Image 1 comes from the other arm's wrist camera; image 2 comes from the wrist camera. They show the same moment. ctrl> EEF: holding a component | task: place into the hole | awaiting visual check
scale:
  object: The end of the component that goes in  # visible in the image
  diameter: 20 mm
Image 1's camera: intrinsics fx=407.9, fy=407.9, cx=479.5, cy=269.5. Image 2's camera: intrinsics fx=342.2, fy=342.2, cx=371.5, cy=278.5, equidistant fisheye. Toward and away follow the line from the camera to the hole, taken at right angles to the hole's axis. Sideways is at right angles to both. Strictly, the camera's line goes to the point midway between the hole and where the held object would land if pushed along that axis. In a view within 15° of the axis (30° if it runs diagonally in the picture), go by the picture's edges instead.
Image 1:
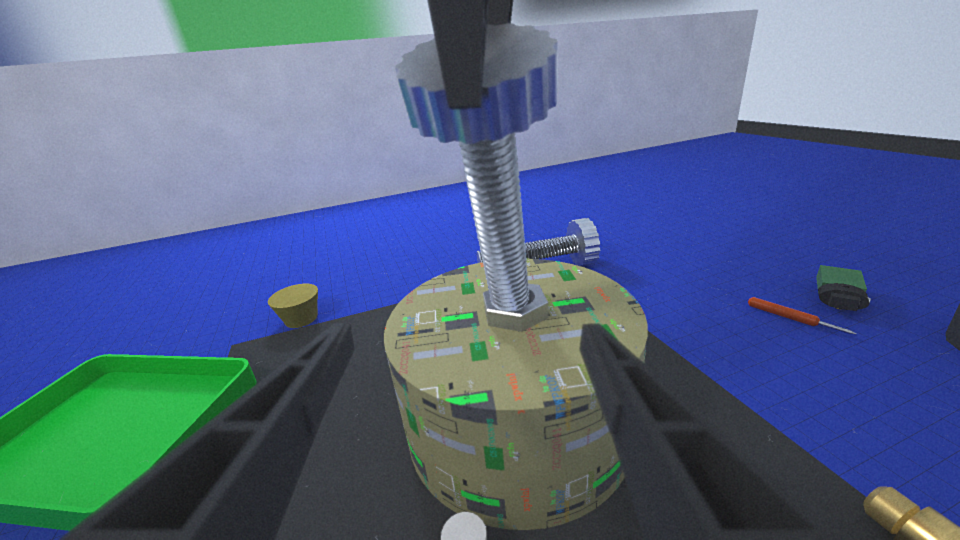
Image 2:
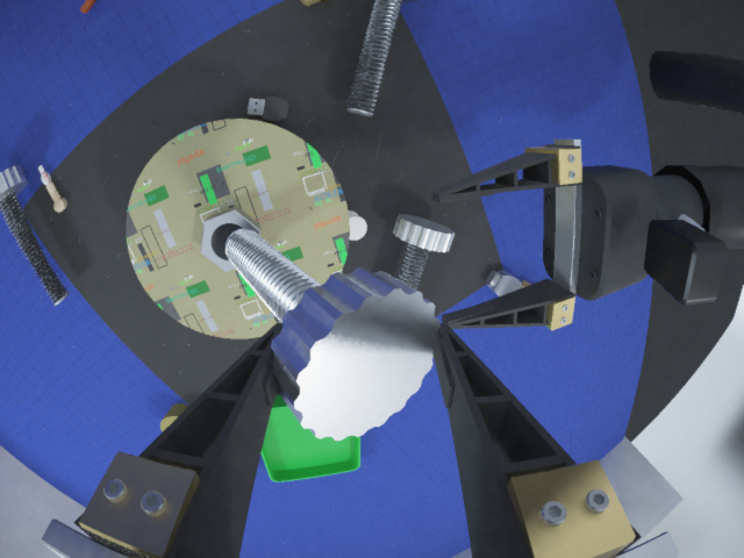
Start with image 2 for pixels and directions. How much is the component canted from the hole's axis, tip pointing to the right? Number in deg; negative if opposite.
-19.5
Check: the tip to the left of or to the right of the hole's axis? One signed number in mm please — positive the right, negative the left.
7
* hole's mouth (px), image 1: (514,296)
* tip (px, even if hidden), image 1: (509,297)
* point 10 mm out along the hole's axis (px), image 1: (513,279)
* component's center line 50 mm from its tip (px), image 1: (499,222)
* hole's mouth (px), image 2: (229,242)
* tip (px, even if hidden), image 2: (242,246)
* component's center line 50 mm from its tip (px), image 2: (277,280)
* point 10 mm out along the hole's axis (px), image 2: (227,248)
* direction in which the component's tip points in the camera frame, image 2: [-0.60, -0.36, 0.71]
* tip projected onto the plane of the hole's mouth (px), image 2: (242,243)
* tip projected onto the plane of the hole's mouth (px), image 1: (510,303)
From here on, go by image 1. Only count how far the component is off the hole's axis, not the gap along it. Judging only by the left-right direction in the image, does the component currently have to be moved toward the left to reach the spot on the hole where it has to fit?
No
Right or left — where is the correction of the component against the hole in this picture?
Right
